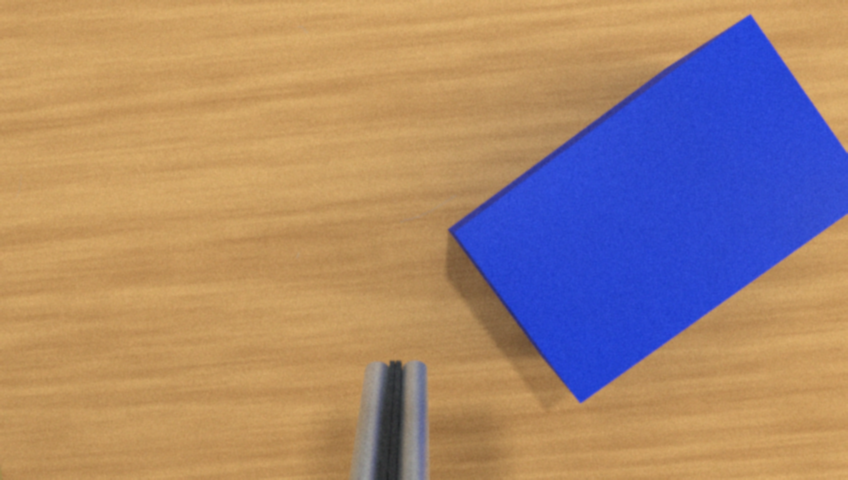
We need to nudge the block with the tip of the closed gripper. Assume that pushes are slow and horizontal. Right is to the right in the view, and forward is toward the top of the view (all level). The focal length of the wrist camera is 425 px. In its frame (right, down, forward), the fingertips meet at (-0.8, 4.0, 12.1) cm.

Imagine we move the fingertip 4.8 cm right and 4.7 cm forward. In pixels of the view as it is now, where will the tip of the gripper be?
(568, 216)

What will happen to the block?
It slides, and turns clockwise by about 15° (seen from above).
